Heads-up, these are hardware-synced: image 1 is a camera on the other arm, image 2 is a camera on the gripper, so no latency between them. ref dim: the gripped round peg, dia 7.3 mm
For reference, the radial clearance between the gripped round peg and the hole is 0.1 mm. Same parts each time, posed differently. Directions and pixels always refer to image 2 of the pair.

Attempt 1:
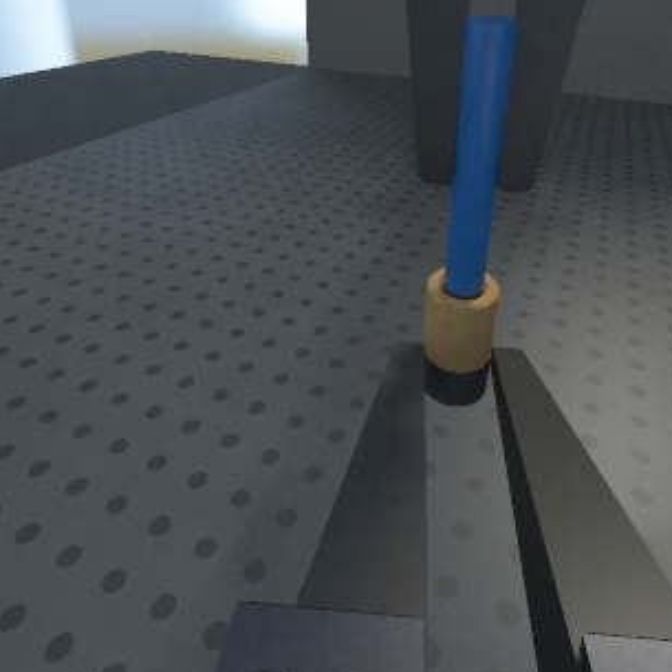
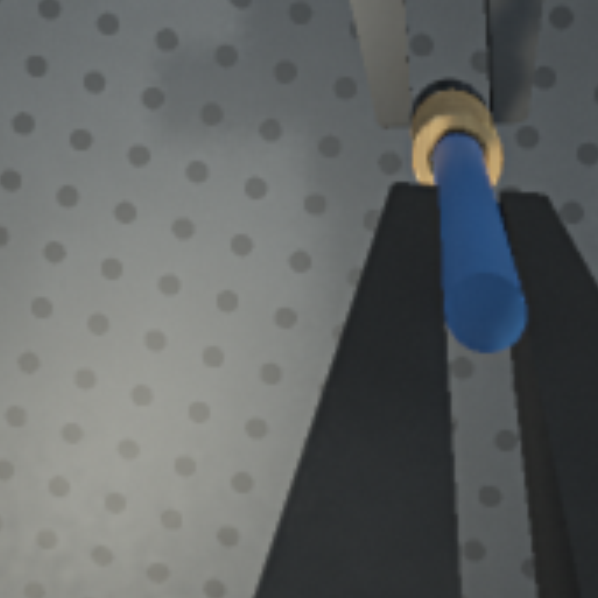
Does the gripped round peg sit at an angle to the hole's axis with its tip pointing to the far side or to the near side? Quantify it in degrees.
0 degrees
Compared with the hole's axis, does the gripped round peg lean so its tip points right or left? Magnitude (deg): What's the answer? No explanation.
0 degrees
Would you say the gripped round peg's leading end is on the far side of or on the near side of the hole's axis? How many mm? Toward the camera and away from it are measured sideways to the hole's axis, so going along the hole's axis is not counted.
far side, 0.1 mm
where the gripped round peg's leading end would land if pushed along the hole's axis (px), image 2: x=457, y=158

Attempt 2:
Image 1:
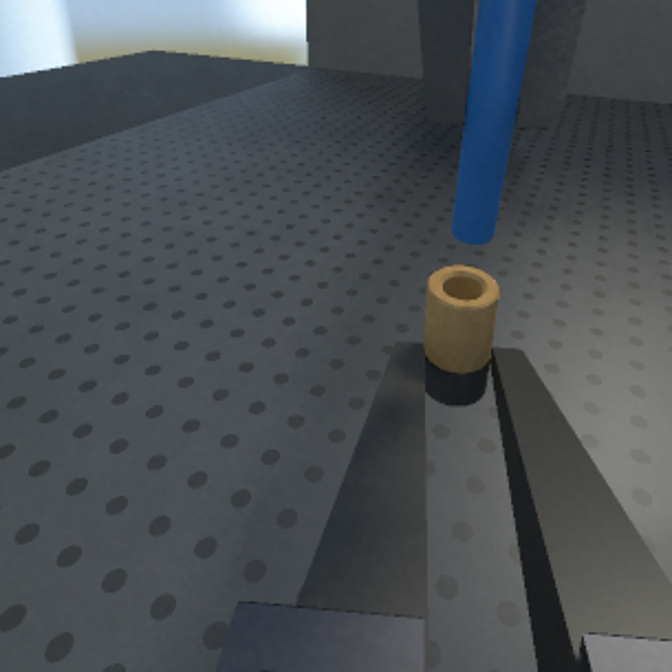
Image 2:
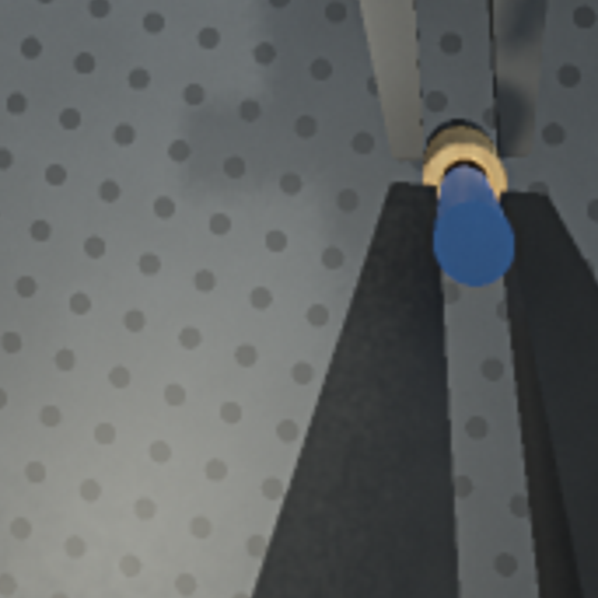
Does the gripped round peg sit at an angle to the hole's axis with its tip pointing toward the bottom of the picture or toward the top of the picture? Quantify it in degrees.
down, 8 degrees
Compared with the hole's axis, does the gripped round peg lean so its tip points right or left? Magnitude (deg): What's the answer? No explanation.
right, 2 degrees
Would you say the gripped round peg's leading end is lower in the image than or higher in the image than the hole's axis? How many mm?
higher, 1.5 mm
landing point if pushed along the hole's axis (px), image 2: x=461, y=174

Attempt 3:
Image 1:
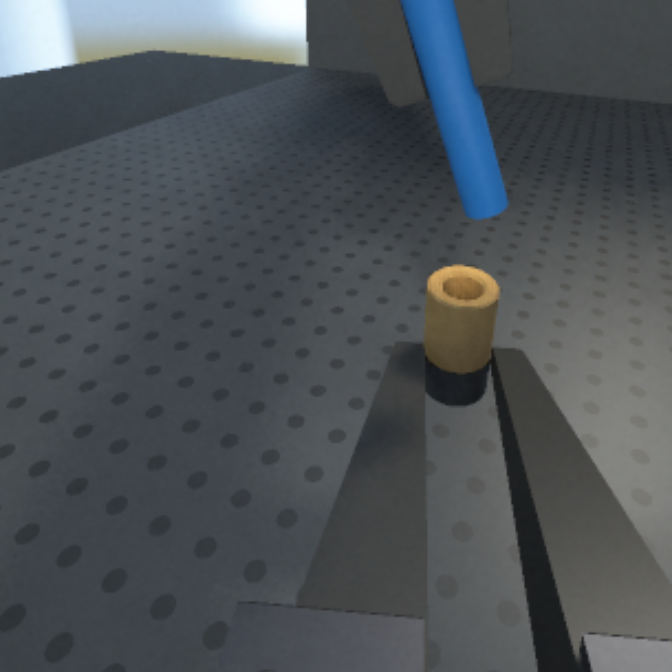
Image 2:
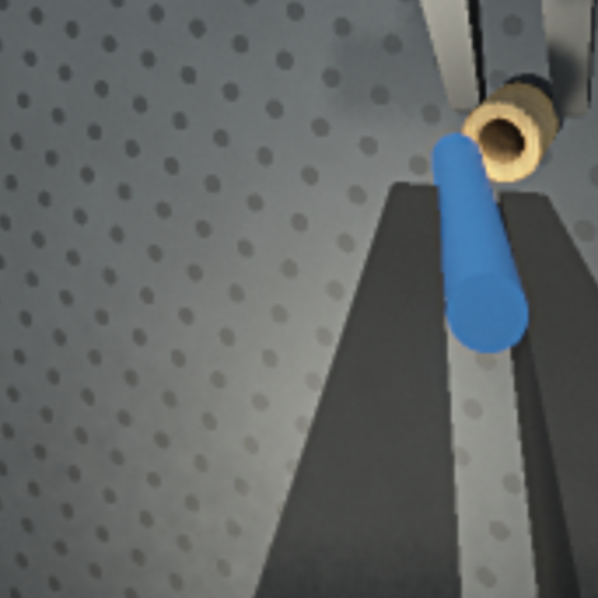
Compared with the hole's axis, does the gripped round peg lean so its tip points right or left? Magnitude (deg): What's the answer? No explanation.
left, 19 degrees
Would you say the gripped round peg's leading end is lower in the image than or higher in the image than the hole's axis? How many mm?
higher, 2.0 mm
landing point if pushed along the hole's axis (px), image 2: x=486, y=128

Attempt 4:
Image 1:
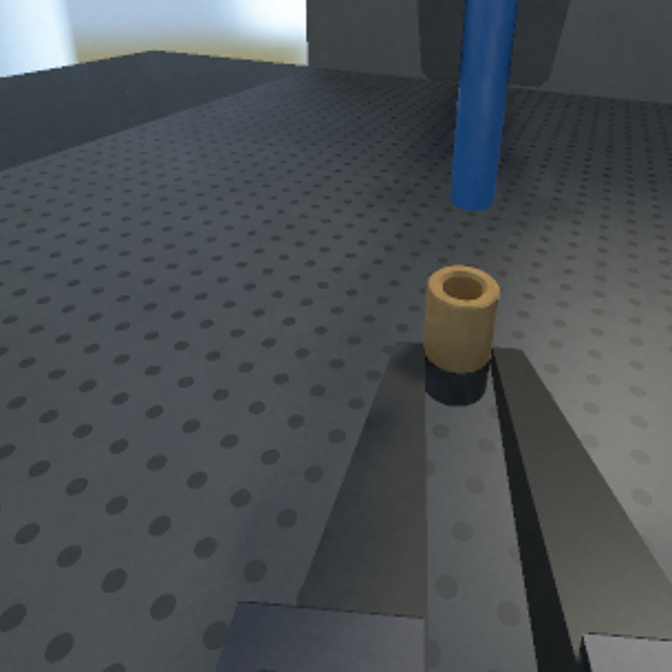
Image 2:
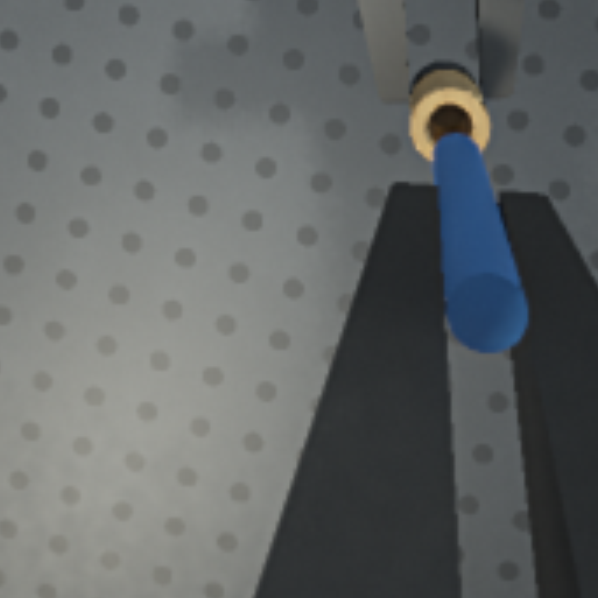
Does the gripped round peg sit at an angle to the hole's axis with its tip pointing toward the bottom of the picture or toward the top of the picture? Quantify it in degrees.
0 degrees
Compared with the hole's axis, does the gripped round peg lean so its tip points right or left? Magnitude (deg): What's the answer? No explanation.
0 degrees
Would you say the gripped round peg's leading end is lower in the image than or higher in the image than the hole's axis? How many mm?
0.0 mm
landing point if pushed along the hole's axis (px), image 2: x=450, y=127
